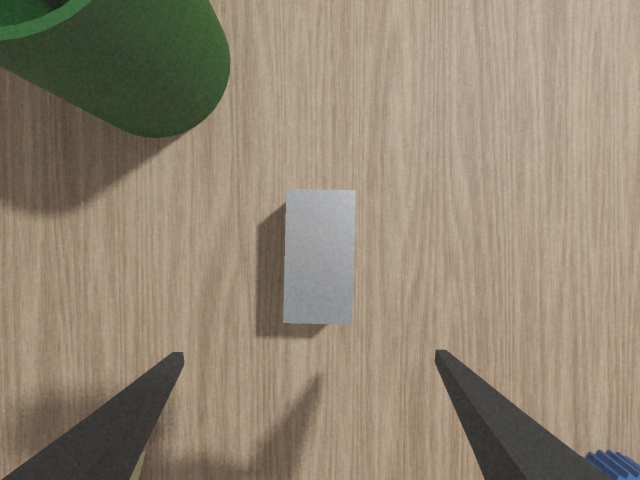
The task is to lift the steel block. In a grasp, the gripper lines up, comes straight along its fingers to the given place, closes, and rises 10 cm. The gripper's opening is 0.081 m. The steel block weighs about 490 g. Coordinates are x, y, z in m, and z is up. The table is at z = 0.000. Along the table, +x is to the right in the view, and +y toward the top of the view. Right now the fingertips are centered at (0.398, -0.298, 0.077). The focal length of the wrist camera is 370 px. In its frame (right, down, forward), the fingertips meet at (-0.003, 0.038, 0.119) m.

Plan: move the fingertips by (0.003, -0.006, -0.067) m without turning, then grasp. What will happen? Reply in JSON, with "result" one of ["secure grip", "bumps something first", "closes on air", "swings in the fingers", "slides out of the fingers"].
{"result": "closes on air"}
